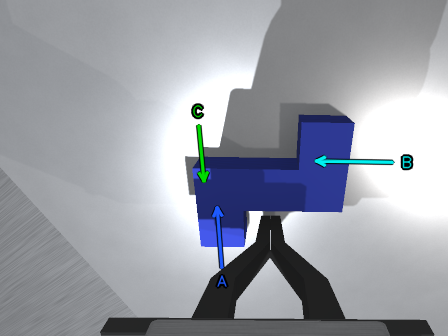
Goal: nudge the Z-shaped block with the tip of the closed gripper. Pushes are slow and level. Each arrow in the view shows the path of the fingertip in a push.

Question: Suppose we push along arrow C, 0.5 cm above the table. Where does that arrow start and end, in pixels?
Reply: From (198, 125) to (204, 180)

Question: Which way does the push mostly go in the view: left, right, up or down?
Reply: down

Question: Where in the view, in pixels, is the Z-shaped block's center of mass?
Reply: (270, 184)

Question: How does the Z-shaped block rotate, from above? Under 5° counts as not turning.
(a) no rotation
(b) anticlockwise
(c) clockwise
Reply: b
